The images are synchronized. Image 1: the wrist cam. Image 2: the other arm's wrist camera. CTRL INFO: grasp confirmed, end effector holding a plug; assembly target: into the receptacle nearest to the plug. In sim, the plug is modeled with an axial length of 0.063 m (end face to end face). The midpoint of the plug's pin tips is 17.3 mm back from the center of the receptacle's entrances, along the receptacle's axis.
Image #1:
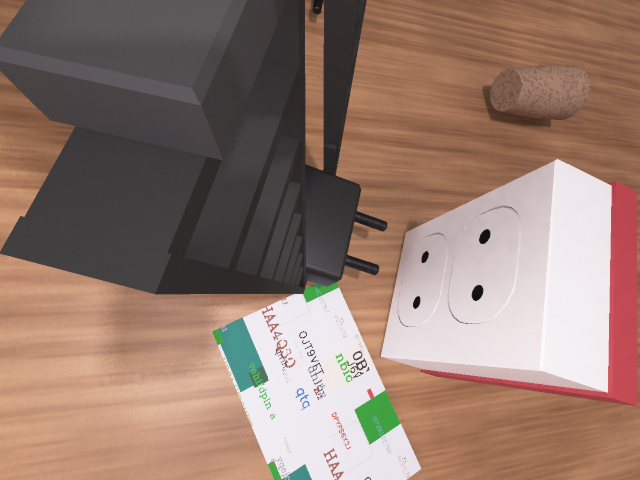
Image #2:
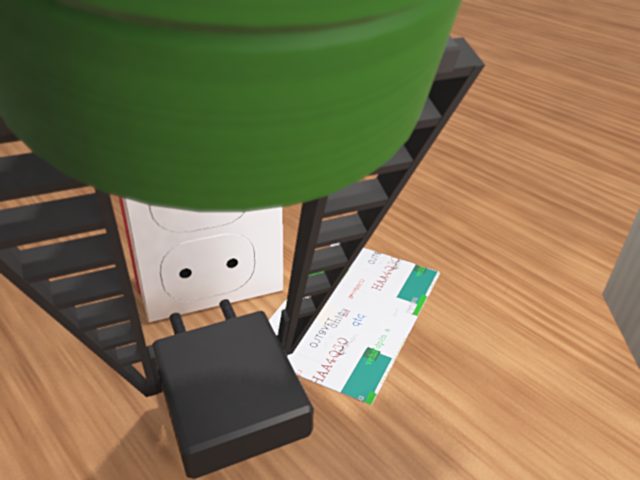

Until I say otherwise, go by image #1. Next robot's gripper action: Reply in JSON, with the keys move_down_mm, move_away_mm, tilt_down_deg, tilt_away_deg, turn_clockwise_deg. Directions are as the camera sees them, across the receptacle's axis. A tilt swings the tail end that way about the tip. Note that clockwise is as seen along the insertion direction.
{"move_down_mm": 6.2, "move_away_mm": -7.1, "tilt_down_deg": -2, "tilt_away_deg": -1, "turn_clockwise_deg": 1}

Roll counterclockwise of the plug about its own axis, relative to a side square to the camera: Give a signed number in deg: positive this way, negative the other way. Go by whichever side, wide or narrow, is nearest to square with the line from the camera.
22

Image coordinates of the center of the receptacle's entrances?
(420, 279)

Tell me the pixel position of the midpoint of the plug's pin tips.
(381, 248)

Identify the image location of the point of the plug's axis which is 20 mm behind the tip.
(336, 232)

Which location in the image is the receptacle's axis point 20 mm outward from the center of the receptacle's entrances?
(376, 263)

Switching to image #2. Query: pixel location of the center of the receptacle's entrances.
(209, 268)

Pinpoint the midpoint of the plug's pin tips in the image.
(199, 309)

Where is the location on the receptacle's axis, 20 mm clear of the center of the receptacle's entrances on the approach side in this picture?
(222, 299)

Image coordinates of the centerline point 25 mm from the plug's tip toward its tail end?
(217, 355)

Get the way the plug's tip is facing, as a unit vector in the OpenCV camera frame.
[-0.41, -0.57, 0.71]

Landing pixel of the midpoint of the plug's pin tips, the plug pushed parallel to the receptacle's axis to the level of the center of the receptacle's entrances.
(189, 281)

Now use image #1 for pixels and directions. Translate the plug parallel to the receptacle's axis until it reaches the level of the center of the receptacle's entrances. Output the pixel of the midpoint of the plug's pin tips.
(418, 262)

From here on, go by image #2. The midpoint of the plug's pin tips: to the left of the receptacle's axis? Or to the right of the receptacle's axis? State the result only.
left

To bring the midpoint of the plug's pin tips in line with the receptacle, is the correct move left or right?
right
